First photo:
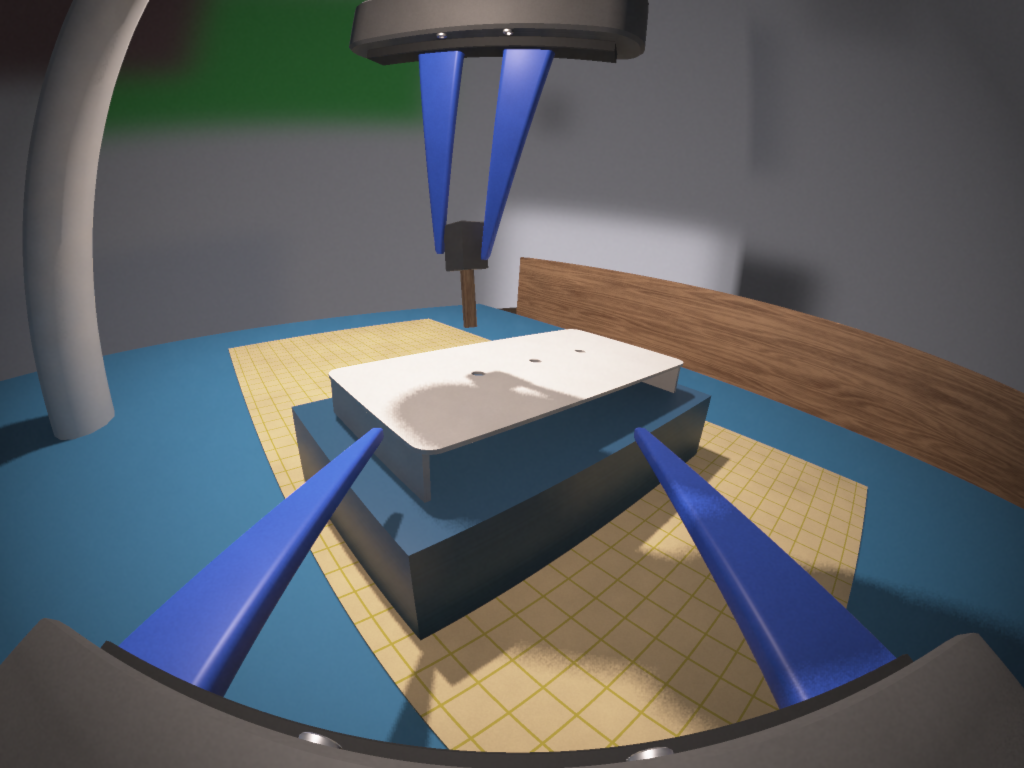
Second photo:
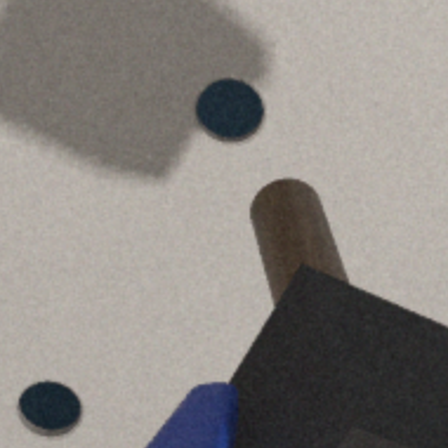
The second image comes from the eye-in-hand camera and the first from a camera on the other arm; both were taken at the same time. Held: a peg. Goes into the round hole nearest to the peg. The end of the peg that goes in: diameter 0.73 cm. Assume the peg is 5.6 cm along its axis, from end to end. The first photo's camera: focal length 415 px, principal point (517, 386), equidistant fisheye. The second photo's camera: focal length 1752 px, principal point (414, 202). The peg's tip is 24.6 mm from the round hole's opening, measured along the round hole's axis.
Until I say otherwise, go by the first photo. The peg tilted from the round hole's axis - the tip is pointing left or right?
Right

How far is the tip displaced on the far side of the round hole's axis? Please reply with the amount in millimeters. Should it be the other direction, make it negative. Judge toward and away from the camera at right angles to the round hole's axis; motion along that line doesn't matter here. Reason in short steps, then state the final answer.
The first photo: tip at (470, 326), round hole at (478, 373)
The second photo: tip at (285, 210), round hole at (229, 112)
Let g be the gap along the axis, d the offset away from the first photo's camera, and s the offset to the right in the first photo
s ≈ -5.3 mm
In the first photo it looks 24.6 mm out along the axis: 0.95 g + 0.33 d = 24.6
In the second photo it looks 9.3 mm out along the axis: 0.34 g + 0.83 d + 0.44 s = 9.3
Solving: g = 24.5 mm, d = 4.0 mm
=> 4.0

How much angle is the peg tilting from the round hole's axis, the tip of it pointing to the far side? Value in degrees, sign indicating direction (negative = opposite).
-7

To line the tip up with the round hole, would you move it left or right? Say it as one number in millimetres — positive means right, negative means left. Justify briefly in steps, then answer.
Tip at (470, 326), round hole at (478, 373)
Gap along the axis ≈ 24.6 mm
Pushed straight in, it lands at (468, 370)
Its miss has a component of 9.7 px left
Scale that way ≈ 1.82 px/mm
Offset = 9.7 / 1.82 = 5.3 mm
=> 5.3
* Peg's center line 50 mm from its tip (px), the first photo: (465, 233)
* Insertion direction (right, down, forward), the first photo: [-0.07, 0.93, 0.35]
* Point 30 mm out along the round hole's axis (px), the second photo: (219, 215)
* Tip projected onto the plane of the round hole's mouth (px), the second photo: (286, 127)

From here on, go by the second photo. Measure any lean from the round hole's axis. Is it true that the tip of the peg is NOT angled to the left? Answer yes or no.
no

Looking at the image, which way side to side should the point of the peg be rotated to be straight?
Right
